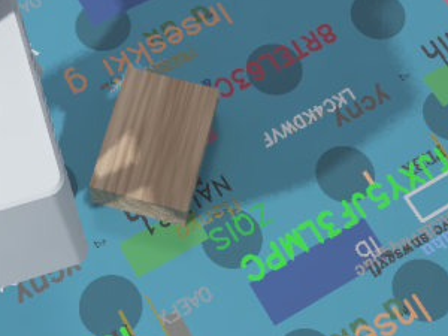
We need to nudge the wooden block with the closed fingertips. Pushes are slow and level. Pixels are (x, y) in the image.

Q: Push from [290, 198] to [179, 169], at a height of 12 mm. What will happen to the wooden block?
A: It slides, and turns clockwise by about 15° (seen from above).
